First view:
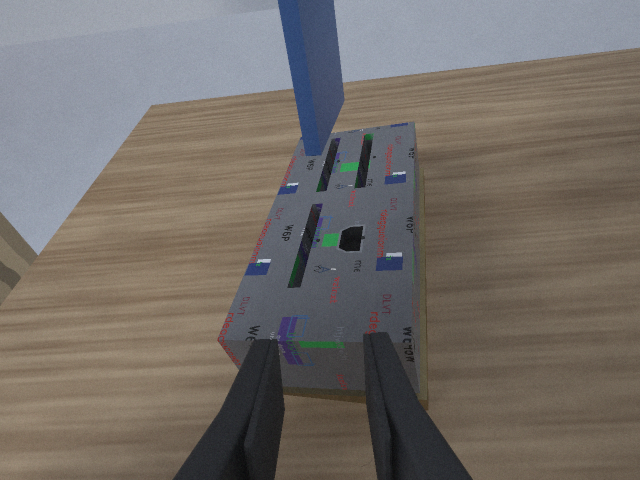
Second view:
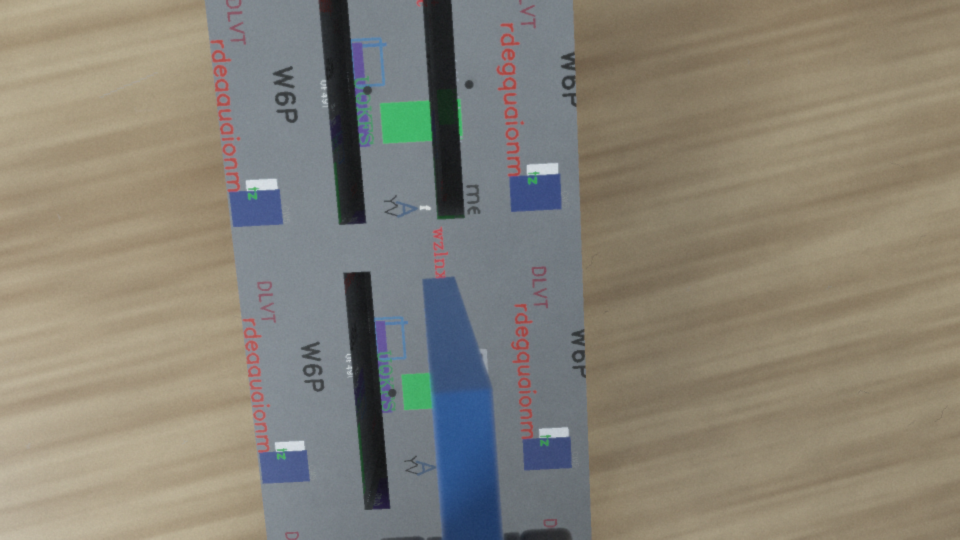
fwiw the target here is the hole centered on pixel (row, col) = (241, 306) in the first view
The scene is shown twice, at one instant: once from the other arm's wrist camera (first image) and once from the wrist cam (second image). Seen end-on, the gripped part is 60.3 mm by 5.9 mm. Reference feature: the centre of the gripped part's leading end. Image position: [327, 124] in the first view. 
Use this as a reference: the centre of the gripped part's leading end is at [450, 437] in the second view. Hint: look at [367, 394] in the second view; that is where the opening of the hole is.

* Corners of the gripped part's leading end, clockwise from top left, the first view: [332, 101], [344, 100], [321, 155], [305, 156]
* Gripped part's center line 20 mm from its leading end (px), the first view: [321, 75]
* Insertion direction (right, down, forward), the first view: [0.24, 0.73, 0.64]
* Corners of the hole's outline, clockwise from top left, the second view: [343, 272], [370, 271], [390, 508], [364, 510]
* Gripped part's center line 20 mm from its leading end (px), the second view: [455, 470]
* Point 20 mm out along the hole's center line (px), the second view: [357, 425]
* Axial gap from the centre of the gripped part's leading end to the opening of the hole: 56.0 mm
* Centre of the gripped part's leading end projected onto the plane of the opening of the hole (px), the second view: [458, 345]
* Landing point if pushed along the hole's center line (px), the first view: [353, 223]
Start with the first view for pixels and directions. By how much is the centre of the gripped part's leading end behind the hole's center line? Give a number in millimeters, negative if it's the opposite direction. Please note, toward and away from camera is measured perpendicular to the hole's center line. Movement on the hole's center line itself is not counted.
2.3
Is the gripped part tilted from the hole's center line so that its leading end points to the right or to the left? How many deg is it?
7 deg left
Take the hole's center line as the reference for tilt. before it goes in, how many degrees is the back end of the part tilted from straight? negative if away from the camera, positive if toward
-5°
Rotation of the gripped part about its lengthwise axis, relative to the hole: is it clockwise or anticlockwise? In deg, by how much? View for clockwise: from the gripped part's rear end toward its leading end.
1 deg anticlockwise
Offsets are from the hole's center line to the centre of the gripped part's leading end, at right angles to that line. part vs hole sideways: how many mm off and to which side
25.1 mm, right
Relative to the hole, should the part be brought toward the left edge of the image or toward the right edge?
It should be brought toward the left edge.
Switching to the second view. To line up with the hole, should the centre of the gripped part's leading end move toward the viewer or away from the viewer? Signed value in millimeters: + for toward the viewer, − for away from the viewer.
-16.6
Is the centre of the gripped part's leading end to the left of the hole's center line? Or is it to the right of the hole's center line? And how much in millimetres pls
19.0 mm right
